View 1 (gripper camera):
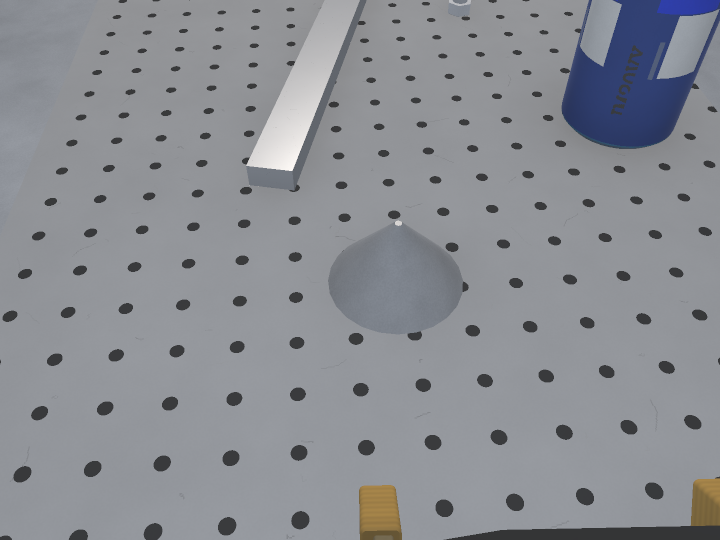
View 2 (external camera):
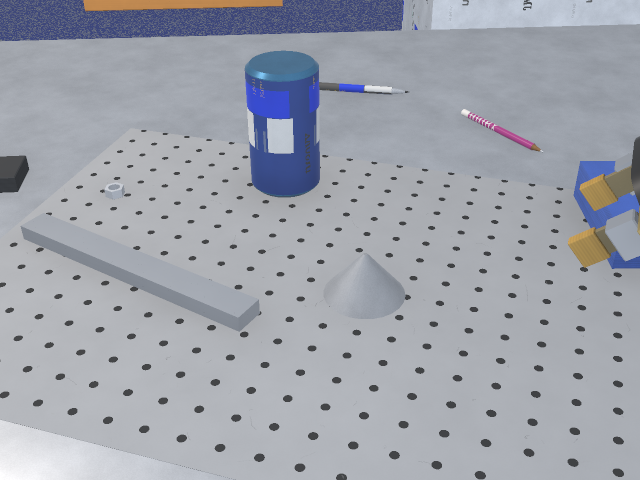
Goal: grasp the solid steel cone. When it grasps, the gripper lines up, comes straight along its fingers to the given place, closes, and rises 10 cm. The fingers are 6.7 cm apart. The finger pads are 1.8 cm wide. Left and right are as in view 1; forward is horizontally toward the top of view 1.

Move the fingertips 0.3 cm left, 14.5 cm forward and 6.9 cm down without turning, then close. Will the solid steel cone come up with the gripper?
No.
